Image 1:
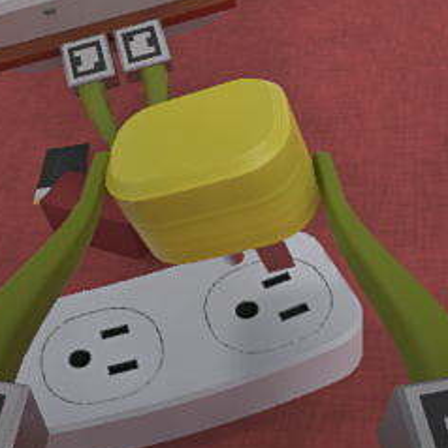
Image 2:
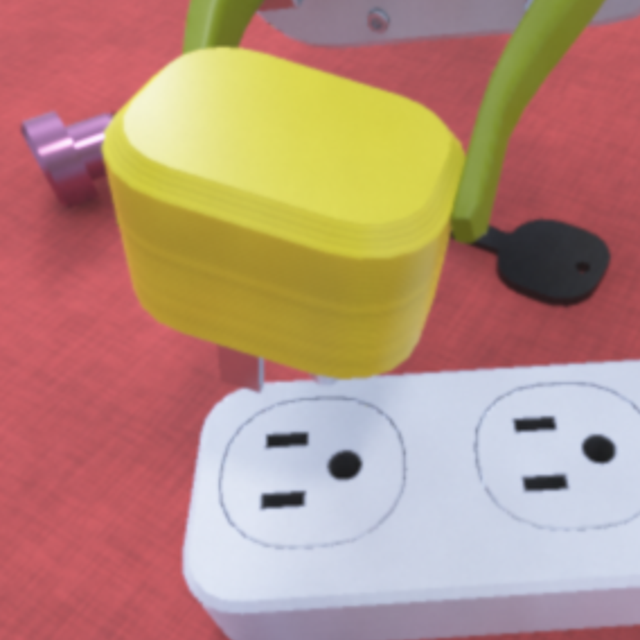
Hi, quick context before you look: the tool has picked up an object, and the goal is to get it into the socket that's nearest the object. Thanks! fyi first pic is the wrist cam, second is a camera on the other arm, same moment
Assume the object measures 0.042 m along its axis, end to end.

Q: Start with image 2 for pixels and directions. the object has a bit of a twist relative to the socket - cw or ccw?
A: cw
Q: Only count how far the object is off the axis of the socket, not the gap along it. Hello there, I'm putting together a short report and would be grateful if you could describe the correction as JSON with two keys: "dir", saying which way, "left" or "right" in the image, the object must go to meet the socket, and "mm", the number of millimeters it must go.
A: {"dir": "left", "mm": 1}
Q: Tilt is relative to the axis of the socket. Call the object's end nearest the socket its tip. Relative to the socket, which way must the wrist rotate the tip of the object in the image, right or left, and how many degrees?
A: Right, 10.6 degrees
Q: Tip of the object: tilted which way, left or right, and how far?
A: 10.6° to the left
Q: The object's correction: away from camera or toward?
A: Toward the camera.
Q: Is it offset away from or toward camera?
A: Away
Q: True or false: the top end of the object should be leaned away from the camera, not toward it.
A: True
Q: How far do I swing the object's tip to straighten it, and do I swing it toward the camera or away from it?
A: 3.9°, toward the camera
